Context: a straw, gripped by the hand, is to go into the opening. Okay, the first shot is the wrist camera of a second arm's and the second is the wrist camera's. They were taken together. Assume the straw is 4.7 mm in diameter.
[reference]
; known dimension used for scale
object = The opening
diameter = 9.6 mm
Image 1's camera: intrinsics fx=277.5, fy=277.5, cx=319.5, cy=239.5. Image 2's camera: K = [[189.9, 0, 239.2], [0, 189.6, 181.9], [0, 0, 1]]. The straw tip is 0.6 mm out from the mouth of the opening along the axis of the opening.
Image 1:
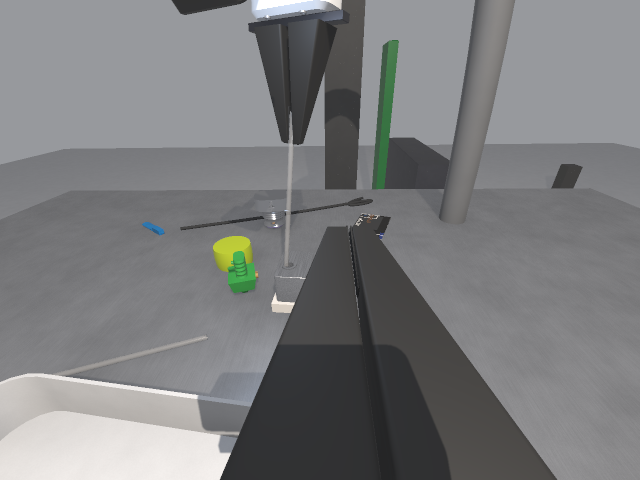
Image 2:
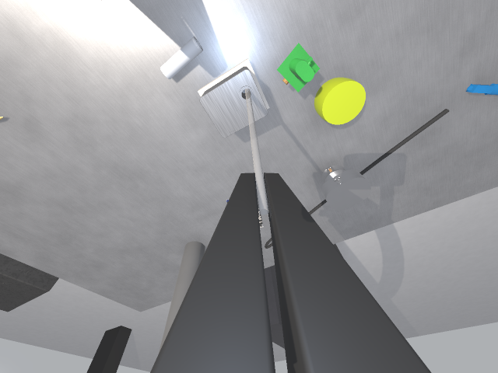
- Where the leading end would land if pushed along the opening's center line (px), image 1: (286, 266)

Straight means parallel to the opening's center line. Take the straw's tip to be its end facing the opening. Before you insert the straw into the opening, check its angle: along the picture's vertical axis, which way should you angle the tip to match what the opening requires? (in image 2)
Down

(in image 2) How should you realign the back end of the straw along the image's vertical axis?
Tilt it up
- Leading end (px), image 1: (286, 265)
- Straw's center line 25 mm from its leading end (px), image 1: (287, 243)
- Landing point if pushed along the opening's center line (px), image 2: (247, 90)
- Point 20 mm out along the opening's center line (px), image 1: (287, 248)
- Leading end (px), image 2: (247, 90)
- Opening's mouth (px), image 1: (289, 264)

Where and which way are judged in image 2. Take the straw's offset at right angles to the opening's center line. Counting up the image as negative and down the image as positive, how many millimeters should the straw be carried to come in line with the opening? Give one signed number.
+3.5 mm

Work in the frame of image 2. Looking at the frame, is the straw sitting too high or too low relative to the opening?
Too high
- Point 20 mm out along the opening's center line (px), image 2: (247, 98)
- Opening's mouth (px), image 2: (246, 94)

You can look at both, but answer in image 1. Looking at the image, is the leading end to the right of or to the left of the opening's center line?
Left

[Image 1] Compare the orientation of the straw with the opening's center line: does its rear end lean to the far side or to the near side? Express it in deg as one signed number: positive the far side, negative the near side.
7.8
